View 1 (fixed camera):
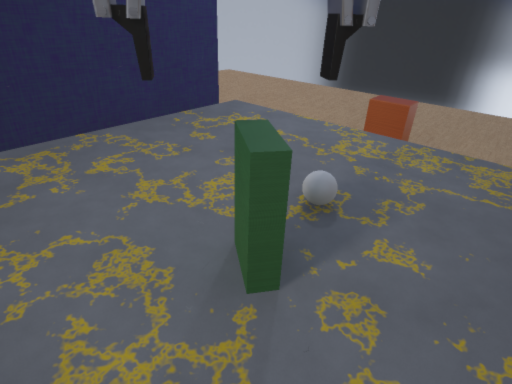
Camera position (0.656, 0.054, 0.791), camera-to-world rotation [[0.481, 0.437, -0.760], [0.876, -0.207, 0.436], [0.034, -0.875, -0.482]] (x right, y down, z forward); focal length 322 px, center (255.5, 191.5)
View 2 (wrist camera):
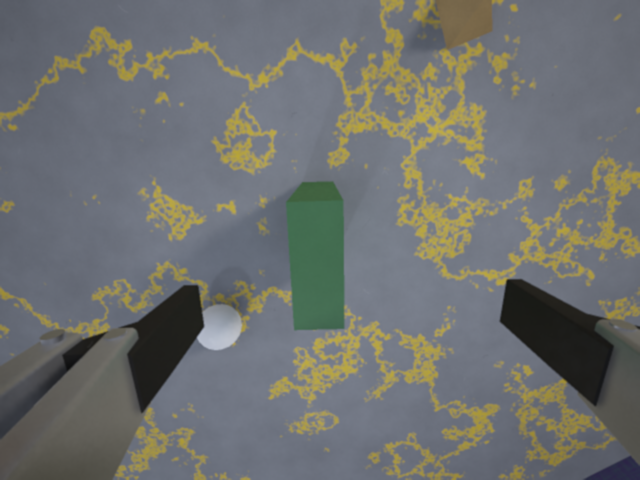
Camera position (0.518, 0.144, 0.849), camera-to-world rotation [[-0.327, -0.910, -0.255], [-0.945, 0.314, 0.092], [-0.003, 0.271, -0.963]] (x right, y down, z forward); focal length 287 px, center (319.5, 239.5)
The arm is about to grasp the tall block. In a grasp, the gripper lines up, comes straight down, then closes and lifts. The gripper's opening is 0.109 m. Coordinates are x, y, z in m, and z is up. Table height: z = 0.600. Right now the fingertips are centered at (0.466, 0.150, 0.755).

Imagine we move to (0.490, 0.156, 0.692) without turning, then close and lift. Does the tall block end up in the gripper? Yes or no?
Yes

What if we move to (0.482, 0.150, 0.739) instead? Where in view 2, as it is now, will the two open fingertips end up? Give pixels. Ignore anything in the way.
(200, 254) and (472, 248)

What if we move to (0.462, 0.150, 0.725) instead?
(231, 281) and (464, 277)

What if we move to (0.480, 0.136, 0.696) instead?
(256, 223) and (456, 219)

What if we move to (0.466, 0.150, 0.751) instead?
(206, 300) and (495, 295)
